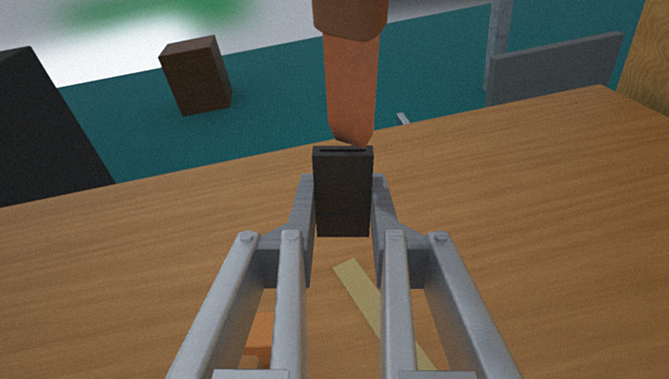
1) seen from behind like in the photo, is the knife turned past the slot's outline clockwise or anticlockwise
clockwise
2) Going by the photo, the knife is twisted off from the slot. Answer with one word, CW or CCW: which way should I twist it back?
CCW
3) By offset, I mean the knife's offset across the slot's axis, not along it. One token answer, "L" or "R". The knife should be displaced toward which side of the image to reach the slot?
L
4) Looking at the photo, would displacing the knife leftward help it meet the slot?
Yes
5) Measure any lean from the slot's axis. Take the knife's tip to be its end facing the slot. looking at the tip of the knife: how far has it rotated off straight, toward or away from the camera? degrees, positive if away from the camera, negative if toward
+15°
